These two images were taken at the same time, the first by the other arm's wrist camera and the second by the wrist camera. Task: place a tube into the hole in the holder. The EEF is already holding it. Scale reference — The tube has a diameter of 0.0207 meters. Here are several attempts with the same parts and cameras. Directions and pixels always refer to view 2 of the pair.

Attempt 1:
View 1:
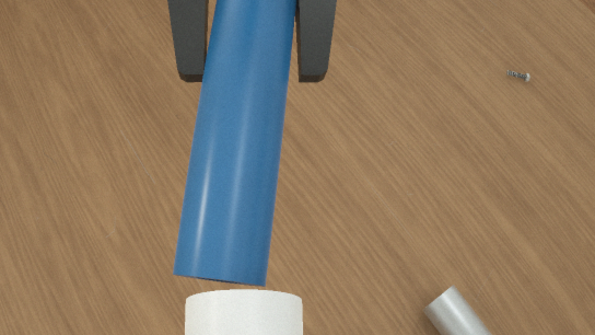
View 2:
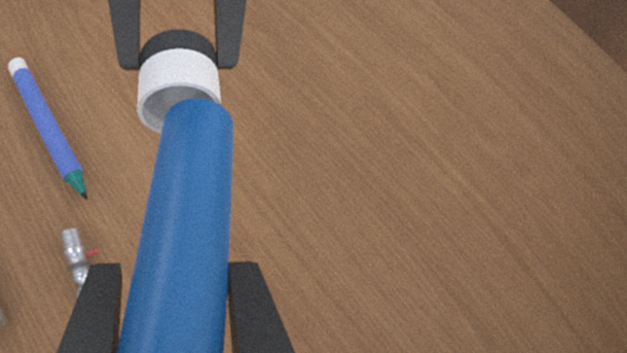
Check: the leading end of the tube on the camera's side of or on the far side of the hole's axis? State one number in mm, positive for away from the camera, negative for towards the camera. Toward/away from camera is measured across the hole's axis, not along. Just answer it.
1.3

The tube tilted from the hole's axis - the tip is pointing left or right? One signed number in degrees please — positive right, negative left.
7

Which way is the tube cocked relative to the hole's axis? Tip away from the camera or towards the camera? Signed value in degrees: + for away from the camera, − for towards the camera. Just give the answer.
12

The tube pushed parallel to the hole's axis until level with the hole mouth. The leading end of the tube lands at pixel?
[197, 112]

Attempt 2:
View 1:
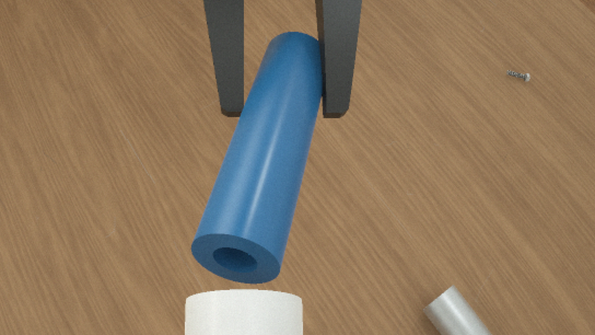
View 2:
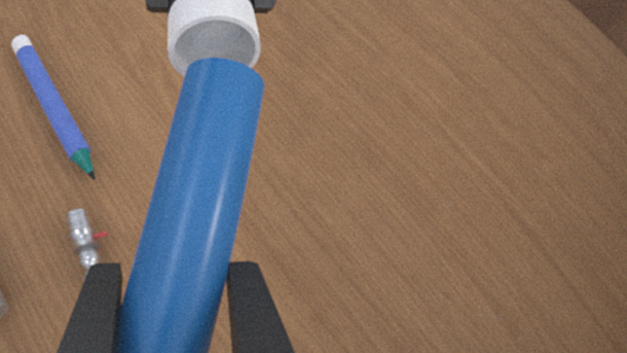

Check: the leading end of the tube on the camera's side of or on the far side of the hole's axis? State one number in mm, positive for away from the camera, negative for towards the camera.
1.3

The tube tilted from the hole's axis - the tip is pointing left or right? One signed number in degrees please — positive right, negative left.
16

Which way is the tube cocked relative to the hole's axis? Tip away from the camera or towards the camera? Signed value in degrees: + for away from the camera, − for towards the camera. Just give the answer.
-11

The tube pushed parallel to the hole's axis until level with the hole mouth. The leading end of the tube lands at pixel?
[221, 54]

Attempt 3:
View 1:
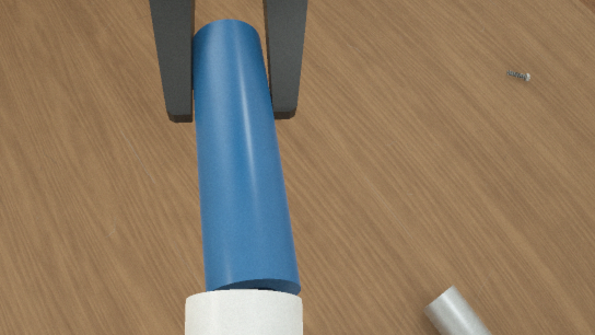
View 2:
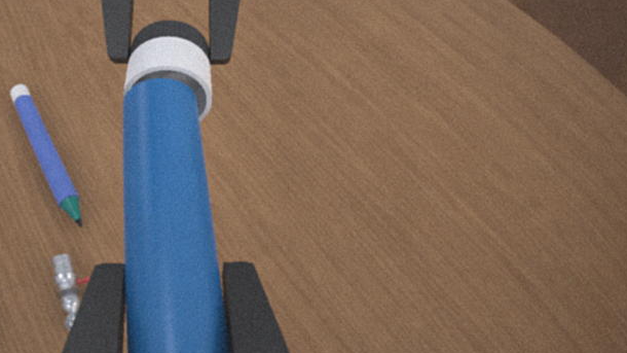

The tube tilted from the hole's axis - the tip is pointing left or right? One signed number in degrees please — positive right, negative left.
-6

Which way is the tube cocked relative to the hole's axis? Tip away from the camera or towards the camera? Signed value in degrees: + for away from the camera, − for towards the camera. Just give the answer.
-5

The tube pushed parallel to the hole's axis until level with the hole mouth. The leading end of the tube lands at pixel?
[159, 100]
